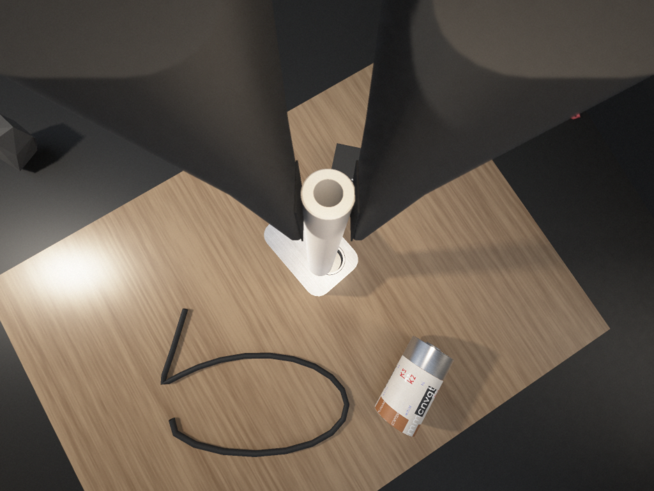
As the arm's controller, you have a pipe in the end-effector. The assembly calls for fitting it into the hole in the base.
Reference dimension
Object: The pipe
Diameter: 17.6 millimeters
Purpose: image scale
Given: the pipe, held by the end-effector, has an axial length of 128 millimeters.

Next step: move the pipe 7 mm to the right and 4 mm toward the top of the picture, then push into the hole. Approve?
No. Swing the pipe's tail end 7° toward the bottom of the picture, pivoting on its tip. Then make that move, and guide it straight in.
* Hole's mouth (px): (329, 259)
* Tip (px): (320, 264)
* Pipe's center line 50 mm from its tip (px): (322, 248)
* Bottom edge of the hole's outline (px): (329, 272)
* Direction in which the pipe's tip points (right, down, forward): [-0.04, 0.24, 0.97]
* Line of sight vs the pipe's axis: 10°
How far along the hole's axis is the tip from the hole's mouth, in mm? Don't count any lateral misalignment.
Hard to tell from nearly end-on: roughly 0 to 18 mm. A side view would settle it.
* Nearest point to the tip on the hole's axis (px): (329, 258)
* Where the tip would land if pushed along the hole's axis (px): (320, 264)
